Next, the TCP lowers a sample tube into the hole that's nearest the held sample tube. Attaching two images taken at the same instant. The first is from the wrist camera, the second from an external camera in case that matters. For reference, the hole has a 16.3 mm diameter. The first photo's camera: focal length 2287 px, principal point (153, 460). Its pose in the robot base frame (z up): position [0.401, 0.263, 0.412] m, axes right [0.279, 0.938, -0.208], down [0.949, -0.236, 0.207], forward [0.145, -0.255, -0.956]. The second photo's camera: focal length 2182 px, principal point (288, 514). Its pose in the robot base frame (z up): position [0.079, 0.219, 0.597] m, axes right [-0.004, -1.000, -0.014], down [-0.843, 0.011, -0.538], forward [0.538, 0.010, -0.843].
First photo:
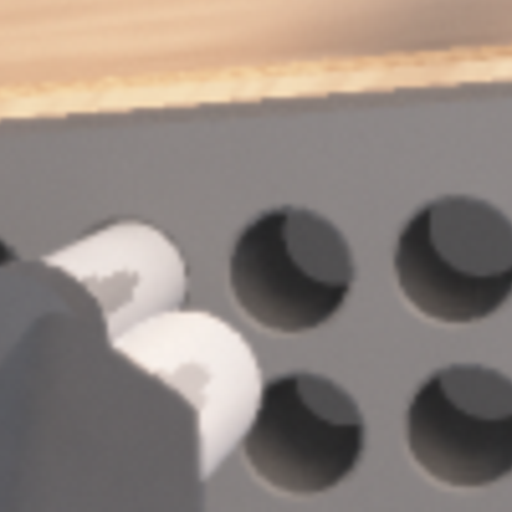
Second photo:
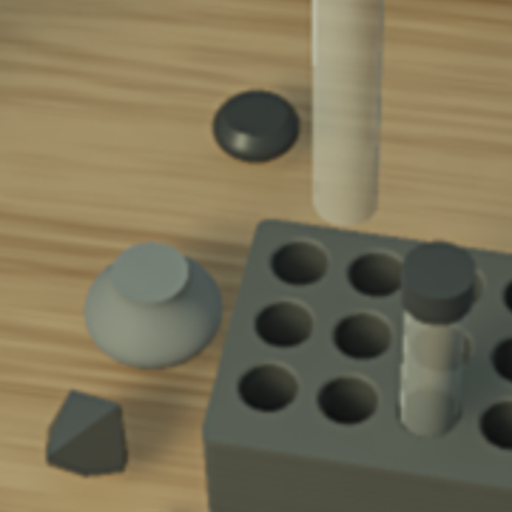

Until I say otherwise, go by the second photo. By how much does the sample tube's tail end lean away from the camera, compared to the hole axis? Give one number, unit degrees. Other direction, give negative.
0.0

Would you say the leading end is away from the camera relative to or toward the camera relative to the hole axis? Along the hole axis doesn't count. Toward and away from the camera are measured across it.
Away

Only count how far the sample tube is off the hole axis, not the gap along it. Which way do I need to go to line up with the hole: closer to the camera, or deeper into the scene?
Closer to the camera.
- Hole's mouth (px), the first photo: (288, 272)
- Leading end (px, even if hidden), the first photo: (186, 385)
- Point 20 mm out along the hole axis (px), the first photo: (264, 293)
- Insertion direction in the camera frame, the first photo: [0.21, -0.21, 0.96]
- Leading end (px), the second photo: (346, 204)
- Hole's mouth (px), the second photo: (348, 398)
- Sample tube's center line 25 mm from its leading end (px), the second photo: (347, 134)
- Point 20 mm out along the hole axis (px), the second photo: (349, 354)
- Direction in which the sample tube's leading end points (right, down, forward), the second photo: [0.01, 0.54, 0.84]
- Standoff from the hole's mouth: 0.0787 m
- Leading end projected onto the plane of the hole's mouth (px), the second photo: (343, 394)
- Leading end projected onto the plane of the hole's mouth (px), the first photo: (300, 281)

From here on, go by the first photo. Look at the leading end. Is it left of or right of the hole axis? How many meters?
0.0017 m right

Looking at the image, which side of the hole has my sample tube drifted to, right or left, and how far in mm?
Right, 1.7 mm
